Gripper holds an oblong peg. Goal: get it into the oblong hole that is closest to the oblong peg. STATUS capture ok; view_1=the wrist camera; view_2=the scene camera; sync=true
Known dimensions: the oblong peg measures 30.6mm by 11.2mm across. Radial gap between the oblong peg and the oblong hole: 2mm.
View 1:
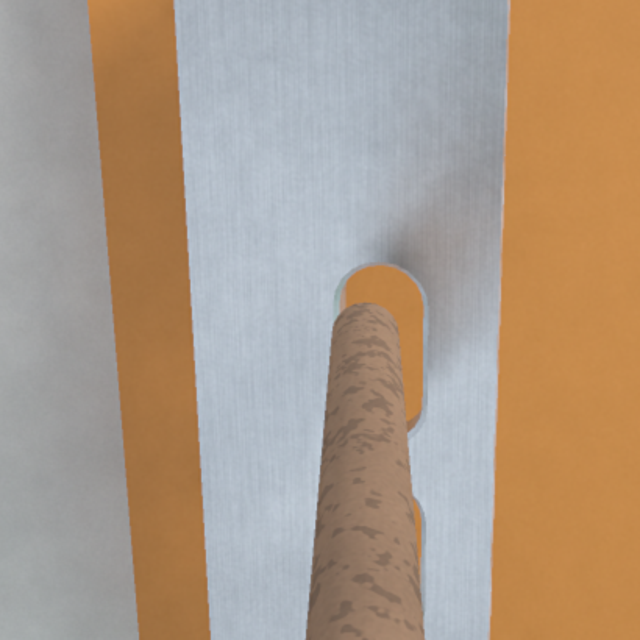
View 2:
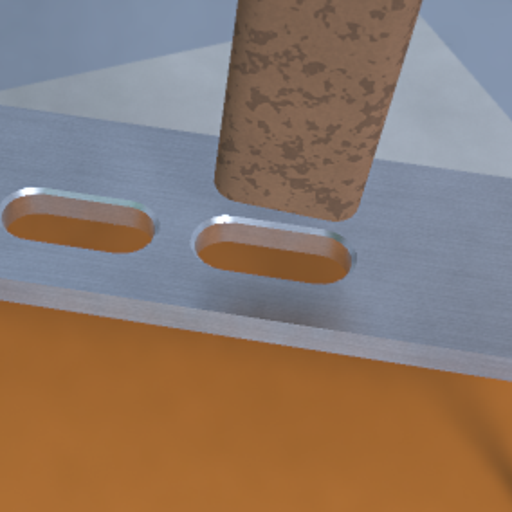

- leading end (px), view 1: [365, 389]
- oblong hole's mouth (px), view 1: [380, 356]
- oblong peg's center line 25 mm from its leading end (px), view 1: [365, 448]
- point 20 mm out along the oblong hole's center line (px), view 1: [362, 404]
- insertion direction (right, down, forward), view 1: [0.17, -0.33, 0.93]
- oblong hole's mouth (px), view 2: [273, 249]
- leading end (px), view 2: [286, 190]
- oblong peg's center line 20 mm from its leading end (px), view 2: [301, 123]
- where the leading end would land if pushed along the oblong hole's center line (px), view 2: [279, 250]
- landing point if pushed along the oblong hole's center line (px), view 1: [380, 349]

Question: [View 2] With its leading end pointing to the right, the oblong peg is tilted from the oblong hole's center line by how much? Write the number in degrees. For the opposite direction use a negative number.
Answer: -4

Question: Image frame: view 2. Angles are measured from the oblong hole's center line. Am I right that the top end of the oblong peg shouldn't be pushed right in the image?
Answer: Yes

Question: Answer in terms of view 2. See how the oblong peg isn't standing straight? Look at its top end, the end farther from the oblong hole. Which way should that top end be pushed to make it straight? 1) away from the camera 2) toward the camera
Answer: 1

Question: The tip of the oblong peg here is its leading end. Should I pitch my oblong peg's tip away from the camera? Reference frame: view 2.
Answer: No.

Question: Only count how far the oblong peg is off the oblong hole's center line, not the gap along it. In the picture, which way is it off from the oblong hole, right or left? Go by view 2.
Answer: right

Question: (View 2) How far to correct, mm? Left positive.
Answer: 1.4 mm

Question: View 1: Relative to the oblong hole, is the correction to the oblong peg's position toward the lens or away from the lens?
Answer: Away from the lens

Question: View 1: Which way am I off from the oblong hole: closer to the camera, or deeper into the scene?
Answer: Closer to the camera.
